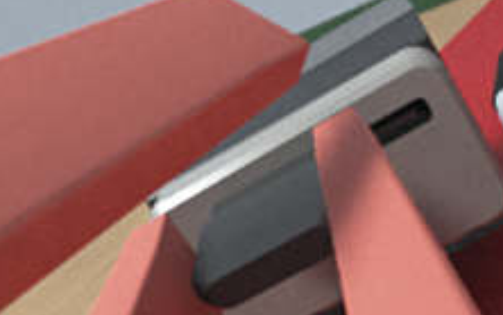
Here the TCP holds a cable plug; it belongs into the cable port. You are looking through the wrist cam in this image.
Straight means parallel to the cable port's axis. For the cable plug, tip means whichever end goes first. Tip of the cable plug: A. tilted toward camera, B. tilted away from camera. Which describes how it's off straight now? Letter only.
A
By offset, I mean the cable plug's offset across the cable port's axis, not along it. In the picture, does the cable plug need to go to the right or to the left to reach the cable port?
It needs to go to the right.
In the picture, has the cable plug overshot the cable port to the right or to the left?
It has overshot to the left.
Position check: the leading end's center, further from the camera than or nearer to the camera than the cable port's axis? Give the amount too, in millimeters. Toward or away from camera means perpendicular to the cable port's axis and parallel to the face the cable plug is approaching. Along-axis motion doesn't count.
7.9 mm further
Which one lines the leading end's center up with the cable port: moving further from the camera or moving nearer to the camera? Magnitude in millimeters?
7.9 mm nearer
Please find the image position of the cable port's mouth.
x=367, y=141
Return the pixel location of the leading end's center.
x=273, y=183
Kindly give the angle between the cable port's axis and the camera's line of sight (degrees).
17
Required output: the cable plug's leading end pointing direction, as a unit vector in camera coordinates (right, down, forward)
[0.00, -0.40, 0.92]
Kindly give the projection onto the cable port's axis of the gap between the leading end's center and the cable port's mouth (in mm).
2.7
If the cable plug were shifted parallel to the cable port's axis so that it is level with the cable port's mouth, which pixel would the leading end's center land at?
x=273, y=179
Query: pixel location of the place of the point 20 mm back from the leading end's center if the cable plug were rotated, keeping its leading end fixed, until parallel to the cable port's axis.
x=269, y=216
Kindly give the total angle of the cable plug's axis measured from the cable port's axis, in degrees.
4
